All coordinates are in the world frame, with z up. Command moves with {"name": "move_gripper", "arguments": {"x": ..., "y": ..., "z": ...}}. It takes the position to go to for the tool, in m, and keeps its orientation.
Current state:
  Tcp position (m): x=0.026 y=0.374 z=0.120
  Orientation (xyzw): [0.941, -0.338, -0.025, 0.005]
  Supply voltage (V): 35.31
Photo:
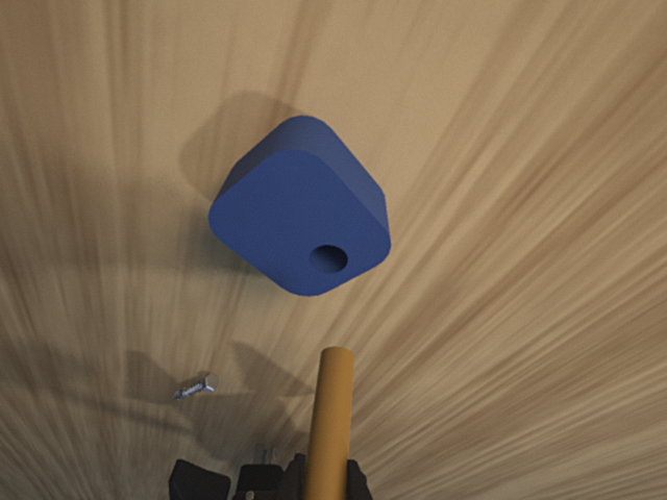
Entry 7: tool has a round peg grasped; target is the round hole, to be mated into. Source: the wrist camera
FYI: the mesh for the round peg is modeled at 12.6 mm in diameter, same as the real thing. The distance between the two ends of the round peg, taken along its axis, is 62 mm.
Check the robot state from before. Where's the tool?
x=0.026 y=0.374 z=0.120
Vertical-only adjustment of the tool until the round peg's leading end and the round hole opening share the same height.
{"name": "move_gripper", "arguments": {"x": 0.026, "y": 0.374, "z": 0.107}}
